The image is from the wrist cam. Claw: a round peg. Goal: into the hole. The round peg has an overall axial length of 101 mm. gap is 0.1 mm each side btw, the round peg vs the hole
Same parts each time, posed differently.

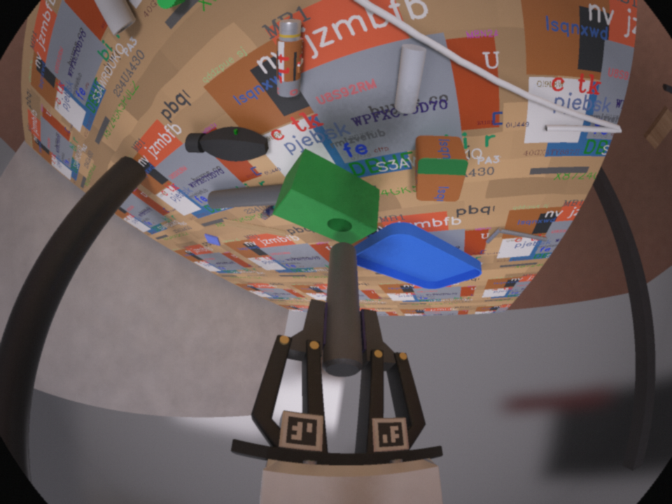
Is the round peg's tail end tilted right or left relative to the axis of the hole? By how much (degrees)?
4° right
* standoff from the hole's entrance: 23.2 mm

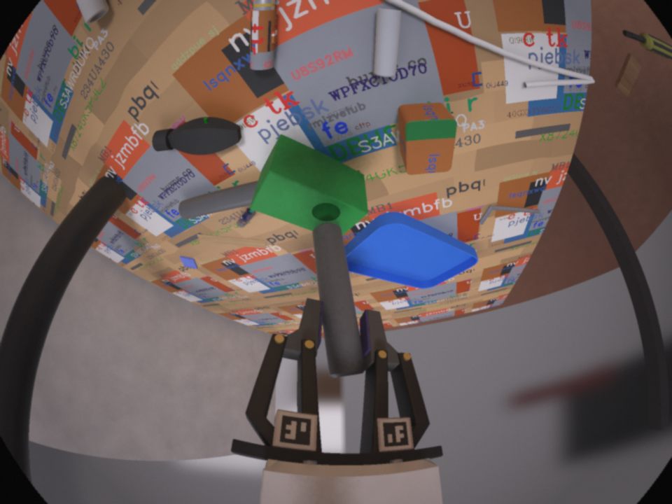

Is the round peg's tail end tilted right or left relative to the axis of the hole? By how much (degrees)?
8° right
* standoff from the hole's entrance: 13.6 mm

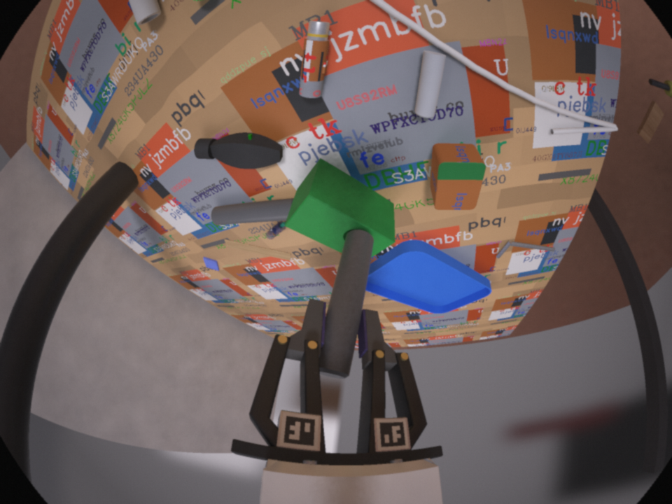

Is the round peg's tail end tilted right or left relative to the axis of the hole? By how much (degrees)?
5° left
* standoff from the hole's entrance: 6.8 mm

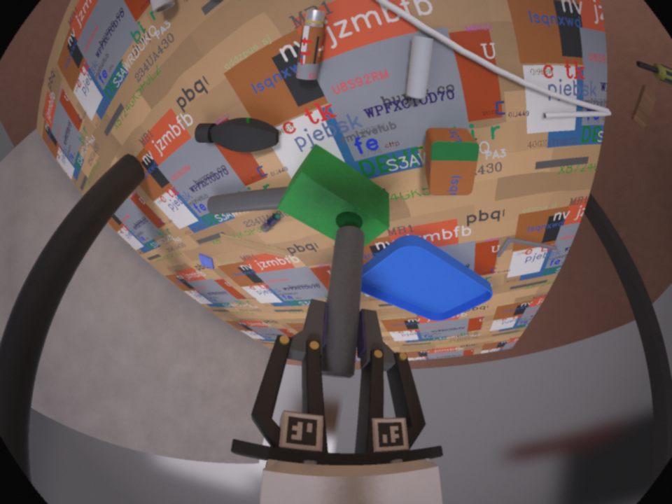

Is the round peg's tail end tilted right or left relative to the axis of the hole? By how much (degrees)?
3° right
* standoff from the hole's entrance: 12.6 mm

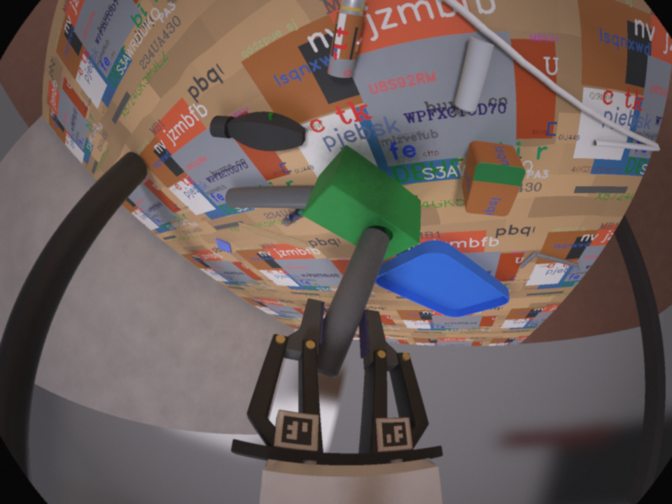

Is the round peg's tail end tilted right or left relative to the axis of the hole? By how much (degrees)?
10° left
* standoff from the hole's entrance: 2.6 mm

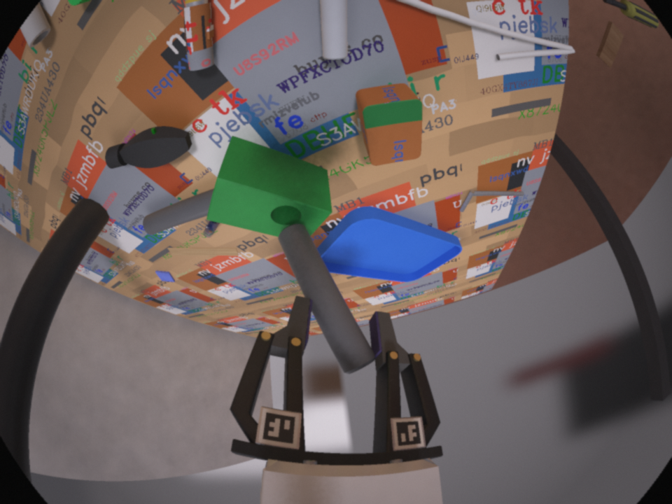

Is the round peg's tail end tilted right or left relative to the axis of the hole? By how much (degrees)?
22° right
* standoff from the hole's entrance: 7.0 mm
